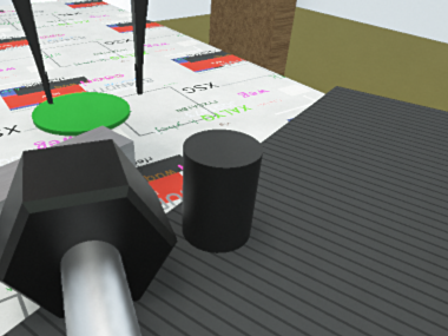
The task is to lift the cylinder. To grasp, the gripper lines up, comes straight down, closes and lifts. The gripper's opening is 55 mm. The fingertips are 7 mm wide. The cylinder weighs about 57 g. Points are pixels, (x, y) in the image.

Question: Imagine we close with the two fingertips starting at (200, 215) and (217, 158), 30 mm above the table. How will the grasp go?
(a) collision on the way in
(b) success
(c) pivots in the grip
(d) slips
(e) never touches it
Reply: b
